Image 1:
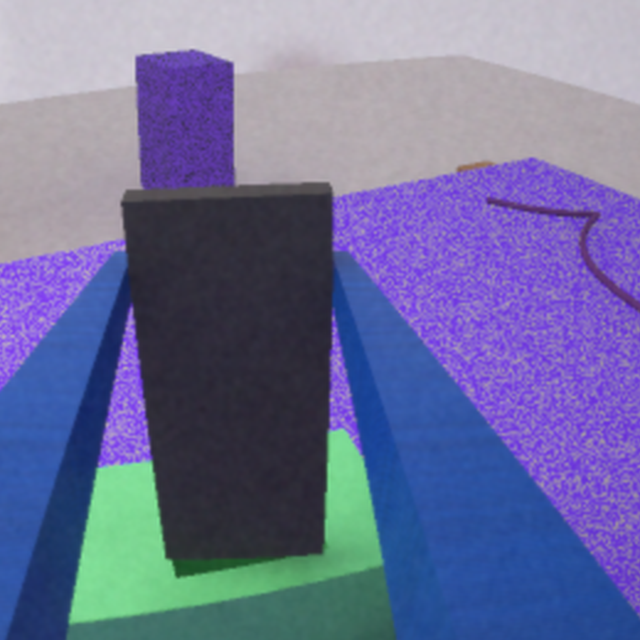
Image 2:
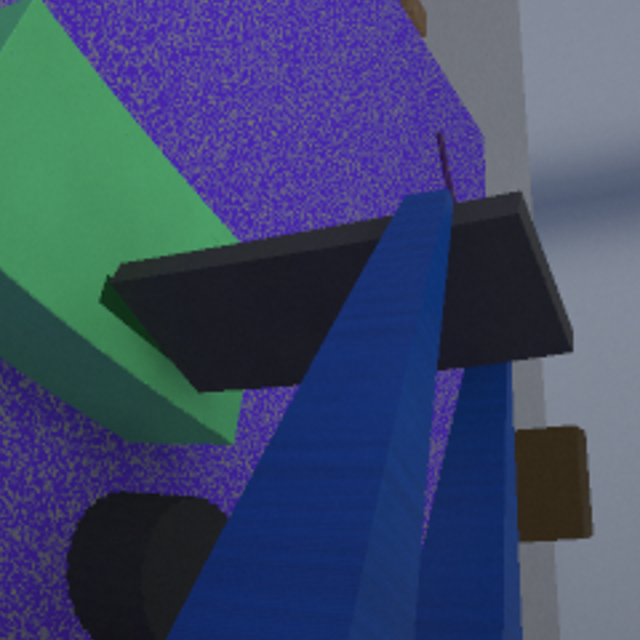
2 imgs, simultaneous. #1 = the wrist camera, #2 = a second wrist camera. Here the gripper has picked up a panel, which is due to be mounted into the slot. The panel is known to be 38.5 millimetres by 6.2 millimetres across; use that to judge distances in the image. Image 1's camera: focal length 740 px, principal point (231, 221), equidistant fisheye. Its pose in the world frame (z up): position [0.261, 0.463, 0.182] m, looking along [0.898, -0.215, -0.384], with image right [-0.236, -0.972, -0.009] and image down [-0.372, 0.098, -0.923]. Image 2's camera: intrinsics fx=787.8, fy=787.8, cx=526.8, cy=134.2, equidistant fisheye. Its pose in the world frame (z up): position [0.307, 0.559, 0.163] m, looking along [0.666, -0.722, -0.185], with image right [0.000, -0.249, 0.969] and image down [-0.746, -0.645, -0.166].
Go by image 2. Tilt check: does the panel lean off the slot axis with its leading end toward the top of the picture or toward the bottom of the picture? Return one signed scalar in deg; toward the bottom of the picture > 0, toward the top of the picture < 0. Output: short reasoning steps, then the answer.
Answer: Leading end at (159, 331)
50 mm back along its center line: (345, 308)
If it were straight, that would be at (347, 316)
The difference has a component of 8.2 px toward the top of the picture
At about 4.85 px/mm, that's 8.2 / 4.85 = 1.7 mm
Its rear end leans asin(1.7 / 50) = 2° that way, so its leading end points toward the bottom of the picture
Final answer: 2

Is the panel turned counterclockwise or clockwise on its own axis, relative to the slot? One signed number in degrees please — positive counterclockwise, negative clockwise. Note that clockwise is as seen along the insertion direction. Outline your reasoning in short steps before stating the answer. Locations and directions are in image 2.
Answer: Across its leading end, its midline runs from (114, 273) to (201, 383)
Matched to the slot, that would run from (107, 289) to (205, 367)
So it's rolled about 14° clockwise
Final answer: -14

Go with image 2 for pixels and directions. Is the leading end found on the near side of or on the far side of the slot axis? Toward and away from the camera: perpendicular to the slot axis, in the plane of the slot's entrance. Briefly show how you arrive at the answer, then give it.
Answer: Image 2: leading end at (159, 331), slot at (153, 331)
Image 1: leading end at (244, 549), slot at (250, 554)
Let g be the gap along the axis, d the offset away from image 2's camera, and s the offset downward in image 2
s ≈ 0.3 mm
In image 2 it looks 1.4 mm out along the axis: 0.77 g + 0.64 d = 1.4
In image 1 it looks -1.5 mm across the axis (right is positive): 0.69 d + 0.72 s = -1.5
Solving: g = 3.9 mm, d = -2.5 mm
Final answer: Near side
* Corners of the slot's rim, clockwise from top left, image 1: (170, 557), (320, 529), (329, 548), (175, 578)
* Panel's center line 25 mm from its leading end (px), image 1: (240, 476)
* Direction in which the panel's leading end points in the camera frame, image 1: [0.04, 0.93, 0.37]
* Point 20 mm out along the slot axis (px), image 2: (220, 326)
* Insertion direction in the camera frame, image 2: [-0.97, 0.17, 0.19]
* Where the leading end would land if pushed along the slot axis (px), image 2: (147, 332)
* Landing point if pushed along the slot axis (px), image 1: (244, 559)
